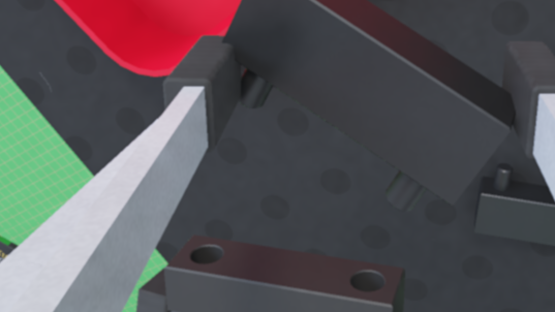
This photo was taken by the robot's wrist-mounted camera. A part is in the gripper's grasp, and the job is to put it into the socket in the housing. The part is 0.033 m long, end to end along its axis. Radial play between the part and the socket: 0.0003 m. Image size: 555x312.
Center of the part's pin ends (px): (322, 149)
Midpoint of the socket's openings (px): (285, 267)
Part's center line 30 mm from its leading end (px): (386, 44)
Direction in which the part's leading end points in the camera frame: [-0.45, 0.75, 0.48]
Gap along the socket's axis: 30.6 mm
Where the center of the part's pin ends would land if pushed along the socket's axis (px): (323, 268)
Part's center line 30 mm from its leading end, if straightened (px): (322, 16)

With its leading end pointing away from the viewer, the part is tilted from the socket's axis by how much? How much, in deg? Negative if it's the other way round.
16

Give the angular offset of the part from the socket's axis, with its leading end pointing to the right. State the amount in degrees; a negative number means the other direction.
-25

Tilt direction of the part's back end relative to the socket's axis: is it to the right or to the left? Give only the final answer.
Right

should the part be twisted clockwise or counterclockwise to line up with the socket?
counterclockwise

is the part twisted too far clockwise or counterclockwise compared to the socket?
clockwise

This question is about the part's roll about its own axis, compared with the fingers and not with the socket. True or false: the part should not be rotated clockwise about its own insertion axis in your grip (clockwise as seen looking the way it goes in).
True

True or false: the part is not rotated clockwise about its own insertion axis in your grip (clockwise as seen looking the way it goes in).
False

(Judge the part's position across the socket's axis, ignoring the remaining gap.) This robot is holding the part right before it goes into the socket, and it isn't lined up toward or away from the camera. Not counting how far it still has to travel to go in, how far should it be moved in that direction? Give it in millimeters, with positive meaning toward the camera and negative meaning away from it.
-1.2 mm

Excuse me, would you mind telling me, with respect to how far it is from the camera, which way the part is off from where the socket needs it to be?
Too near the camera
